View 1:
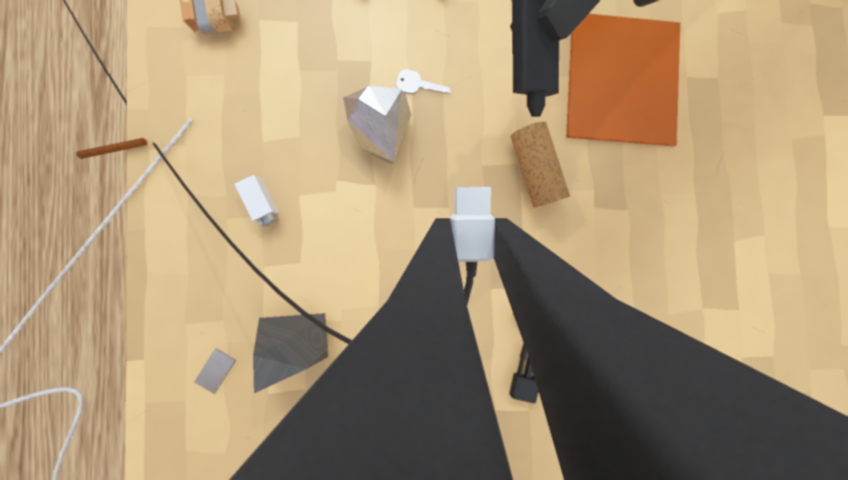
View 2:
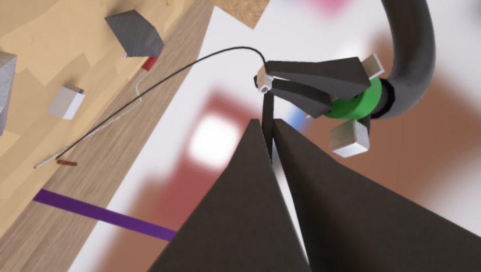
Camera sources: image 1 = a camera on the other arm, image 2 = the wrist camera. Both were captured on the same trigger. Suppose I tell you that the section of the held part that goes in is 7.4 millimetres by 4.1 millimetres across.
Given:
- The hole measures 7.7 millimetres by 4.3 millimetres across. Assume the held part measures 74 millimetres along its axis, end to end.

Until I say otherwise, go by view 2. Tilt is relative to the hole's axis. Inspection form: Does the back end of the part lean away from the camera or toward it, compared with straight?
The back end leans 2° away from the camera.
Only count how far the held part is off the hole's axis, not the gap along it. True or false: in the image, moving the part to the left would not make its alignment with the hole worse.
True
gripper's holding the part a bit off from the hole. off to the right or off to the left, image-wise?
to the right
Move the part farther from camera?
Yes
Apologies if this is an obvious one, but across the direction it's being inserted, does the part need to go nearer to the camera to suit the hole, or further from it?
further
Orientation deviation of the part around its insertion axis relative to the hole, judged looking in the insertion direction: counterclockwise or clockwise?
counterclockwise
